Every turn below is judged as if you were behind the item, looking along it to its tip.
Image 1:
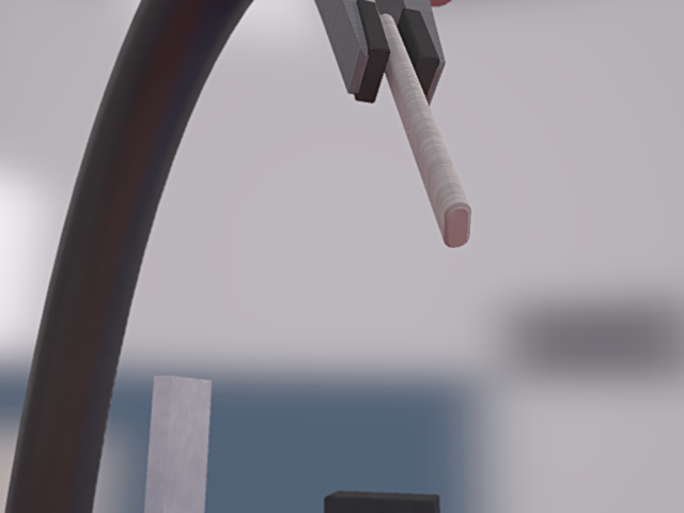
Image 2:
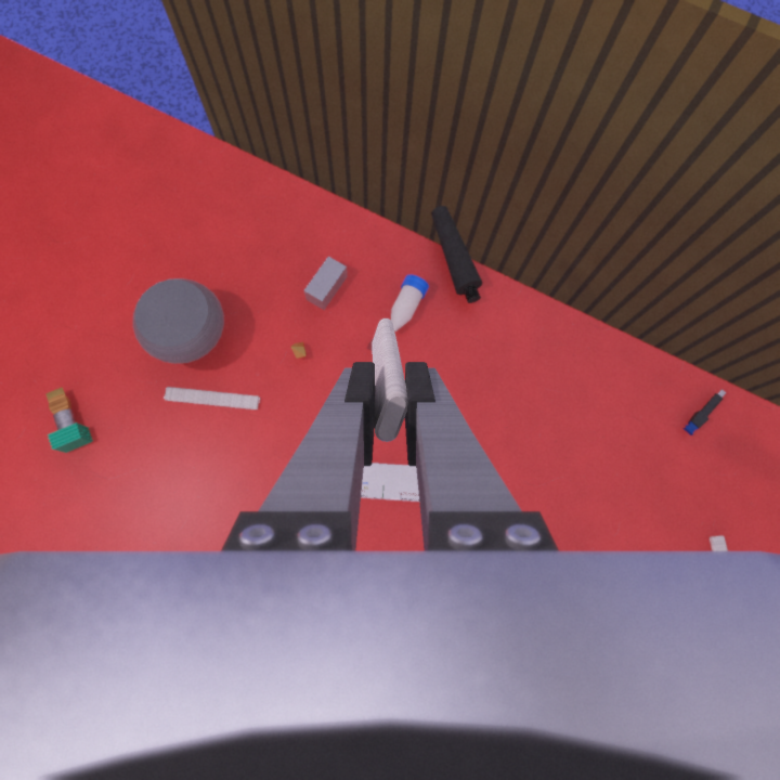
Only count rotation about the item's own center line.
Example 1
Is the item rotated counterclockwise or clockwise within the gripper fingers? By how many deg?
Clockwise, 19°

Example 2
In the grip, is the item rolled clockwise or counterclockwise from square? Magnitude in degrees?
Clockwise, 19°

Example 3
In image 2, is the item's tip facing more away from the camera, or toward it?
Away
